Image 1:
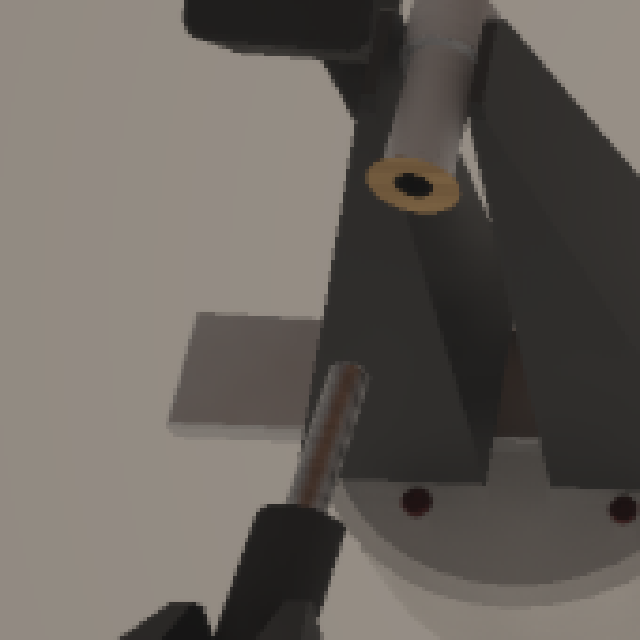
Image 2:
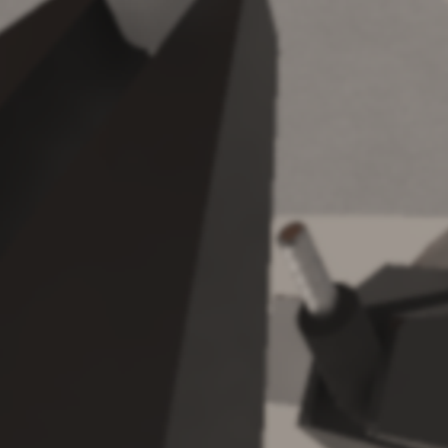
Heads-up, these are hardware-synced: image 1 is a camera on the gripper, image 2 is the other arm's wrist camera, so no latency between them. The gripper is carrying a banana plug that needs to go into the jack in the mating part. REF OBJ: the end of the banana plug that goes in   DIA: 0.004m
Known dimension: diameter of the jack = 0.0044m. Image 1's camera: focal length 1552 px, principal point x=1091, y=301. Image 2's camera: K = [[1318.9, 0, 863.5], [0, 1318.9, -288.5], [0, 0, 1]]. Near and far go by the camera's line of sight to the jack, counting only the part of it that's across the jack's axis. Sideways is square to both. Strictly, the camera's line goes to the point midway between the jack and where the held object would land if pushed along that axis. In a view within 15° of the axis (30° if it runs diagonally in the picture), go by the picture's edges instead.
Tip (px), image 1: x=351, y=368
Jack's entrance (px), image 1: x=413, y=185
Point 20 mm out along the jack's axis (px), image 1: x=377, y=325
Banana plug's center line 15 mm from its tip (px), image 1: x=310, y=495
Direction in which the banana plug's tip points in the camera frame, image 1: [0.02, -0.83, 0.55]
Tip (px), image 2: x=290, y=231
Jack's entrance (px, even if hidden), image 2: x=222, y=119
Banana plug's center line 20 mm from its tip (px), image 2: x=331, y=317
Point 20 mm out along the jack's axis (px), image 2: x=264, y=218
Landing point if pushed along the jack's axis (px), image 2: x=235, y=97
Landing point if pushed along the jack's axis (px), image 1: x=405, y=167

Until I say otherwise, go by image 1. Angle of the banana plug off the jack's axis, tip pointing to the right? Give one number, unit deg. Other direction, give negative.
3

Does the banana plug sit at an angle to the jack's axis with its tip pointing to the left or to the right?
Right

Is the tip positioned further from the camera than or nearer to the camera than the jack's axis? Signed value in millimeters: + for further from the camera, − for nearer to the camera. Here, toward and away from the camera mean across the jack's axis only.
-2.9

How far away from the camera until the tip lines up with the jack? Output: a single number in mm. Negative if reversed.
2.9

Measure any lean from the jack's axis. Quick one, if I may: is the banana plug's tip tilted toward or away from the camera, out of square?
Toward

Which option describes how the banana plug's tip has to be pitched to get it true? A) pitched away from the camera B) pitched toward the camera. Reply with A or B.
A

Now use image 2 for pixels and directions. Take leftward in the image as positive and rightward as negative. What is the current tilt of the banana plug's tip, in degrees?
2°
